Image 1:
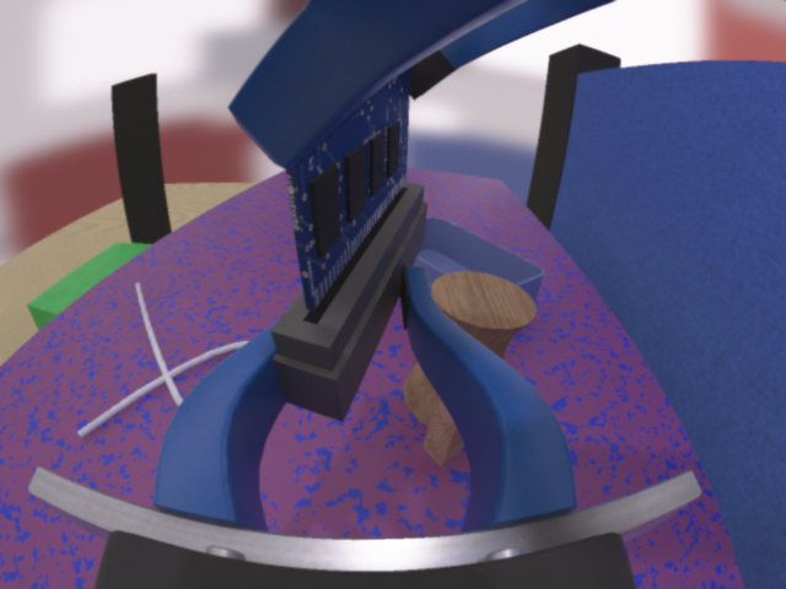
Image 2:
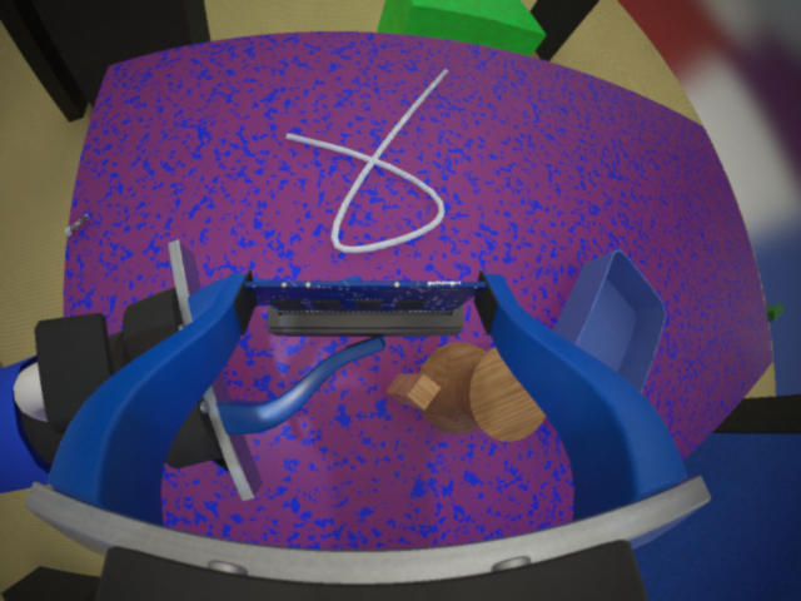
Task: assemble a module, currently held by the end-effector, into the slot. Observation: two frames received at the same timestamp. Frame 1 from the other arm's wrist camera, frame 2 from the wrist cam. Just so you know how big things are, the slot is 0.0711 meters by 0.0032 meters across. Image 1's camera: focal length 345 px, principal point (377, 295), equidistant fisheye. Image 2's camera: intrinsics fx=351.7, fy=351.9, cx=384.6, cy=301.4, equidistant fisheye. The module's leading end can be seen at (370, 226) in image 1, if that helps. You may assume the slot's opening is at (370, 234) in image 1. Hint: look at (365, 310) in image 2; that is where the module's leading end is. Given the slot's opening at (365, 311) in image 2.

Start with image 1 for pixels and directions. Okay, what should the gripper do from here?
It's lined up and straight, so guide it straight in.
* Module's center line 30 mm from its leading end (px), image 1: (370, 113)
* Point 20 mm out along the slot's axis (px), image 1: (370, 163)
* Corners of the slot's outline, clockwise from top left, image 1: (399, 186), (408, 187), (317, 324), (302, 320)
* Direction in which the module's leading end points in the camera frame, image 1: [-0.01, 0.76, 0.65]
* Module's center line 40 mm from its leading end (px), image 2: (365, 285)
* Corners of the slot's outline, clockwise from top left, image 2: (278, 307), (452, 307), (452, 315), (278, 315)
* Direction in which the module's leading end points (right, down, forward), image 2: [-0.05, 0.20, 0.98]
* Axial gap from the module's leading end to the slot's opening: 2.3 mm
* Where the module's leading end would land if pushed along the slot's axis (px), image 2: (365, 311)
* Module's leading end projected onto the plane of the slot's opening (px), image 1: (370, 234)
